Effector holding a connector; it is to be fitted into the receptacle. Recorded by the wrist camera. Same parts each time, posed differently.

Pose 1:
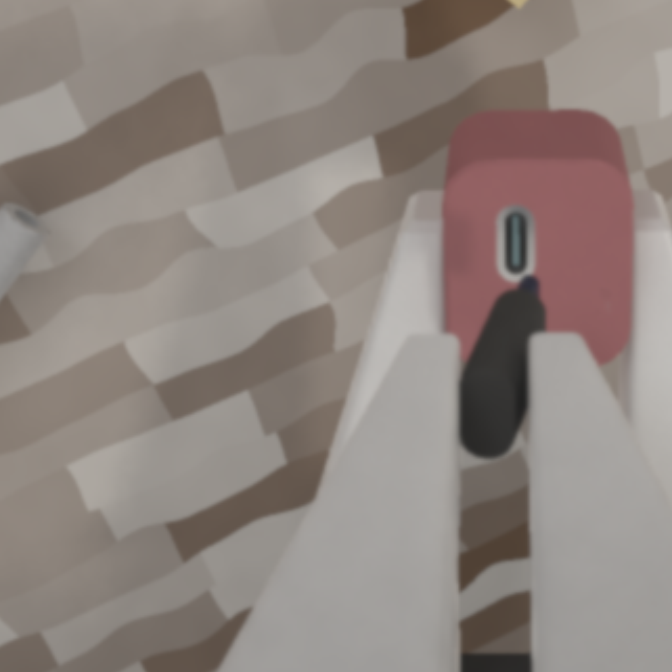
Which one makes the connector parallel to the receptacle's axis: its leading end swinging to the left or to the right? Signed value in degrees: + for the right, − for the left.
-9.7
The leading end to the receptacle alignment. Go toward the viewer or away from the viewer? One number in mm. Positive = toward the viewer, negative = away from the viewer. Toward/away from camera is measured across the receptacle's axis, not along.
2.2
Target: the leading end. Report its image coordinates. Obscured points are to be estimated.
(529, 306)
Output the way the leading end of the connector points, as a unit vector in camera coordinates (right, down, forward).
[0.15, -0.35, 0.93]
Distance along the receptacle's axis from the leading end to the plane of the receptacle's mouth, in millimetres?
13.7 mm

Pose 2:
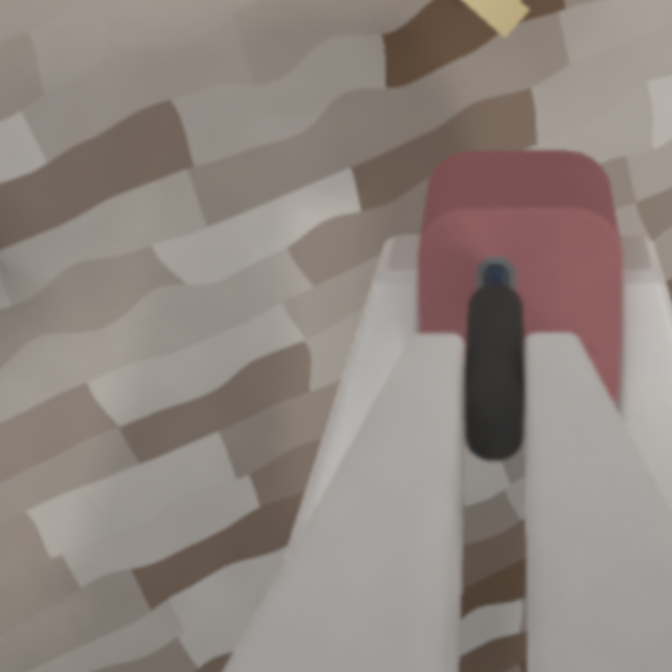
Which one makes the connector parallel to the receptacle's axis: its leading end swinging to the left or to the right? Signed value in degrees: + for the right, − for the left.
0.0
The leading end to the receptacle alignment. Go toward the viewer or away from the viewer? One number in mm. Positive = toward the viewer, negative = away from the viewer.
0.0
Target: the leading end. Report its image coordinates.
(496, 297)
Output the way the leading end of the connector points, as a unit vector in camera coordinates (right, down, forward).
[-0.02, -0.40, 0.92]
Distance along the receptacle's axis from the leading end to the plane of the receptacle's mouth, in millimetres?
0.2 mm
